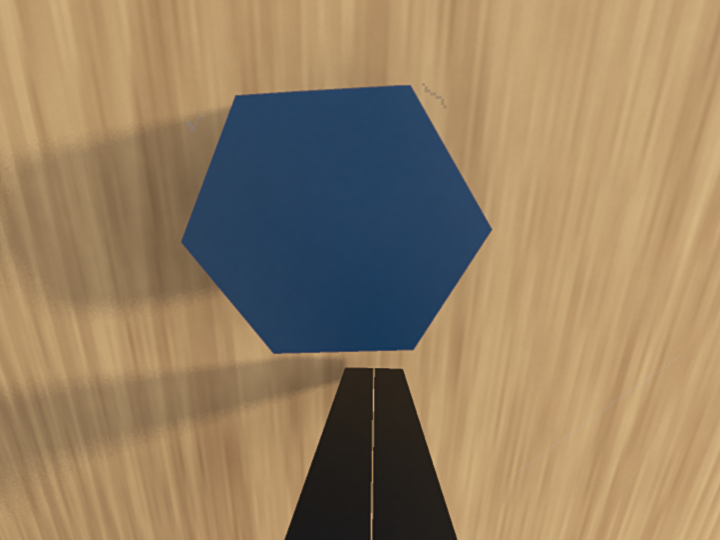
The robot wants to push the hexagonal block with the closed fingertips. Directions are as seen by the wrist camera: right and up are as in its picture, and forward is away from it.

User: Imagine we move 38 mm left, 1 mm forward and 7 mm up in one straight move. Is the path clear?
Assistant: Yes

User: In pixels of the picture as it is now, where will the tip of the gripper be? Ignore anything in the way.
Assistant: [218, 348]
